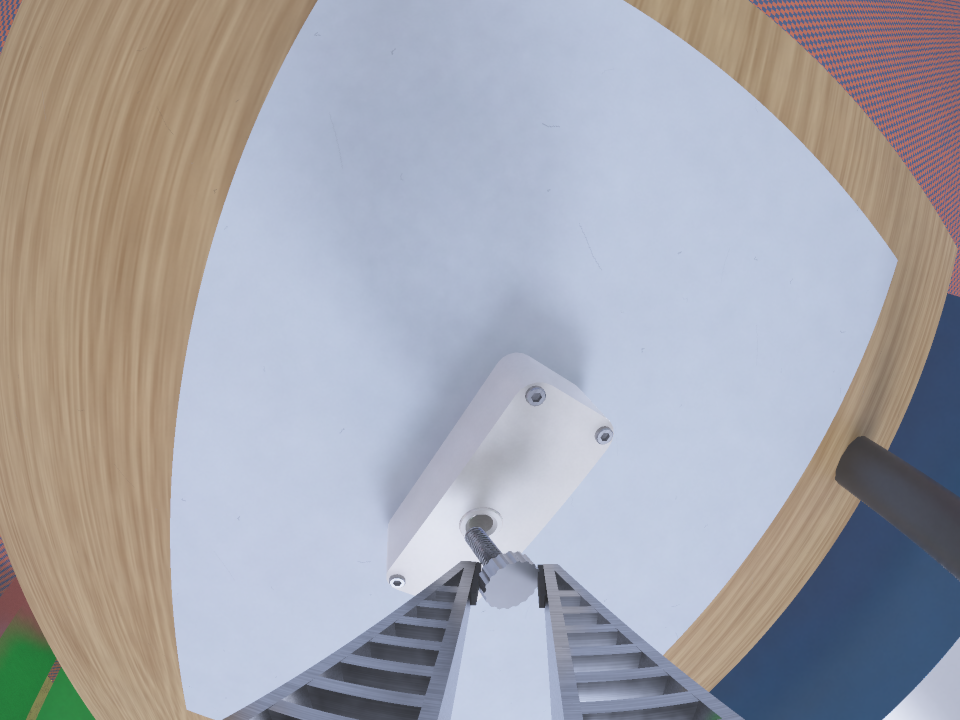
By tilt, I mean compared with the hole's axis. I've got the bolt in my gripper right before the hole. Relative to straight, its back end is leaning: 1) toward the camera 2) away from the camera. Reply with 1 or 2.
1

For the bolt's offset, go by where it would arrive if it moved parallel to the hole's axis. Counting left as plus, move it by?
-3 mm

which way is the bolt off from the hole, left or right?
left

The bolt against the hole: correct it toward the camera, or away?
toward the camera

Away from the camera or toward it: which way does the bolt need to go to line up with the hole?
toward

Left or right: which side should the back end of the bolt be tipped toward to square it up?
Left

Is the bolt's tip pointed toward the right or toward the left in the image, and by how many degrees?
Toward the left, 15°
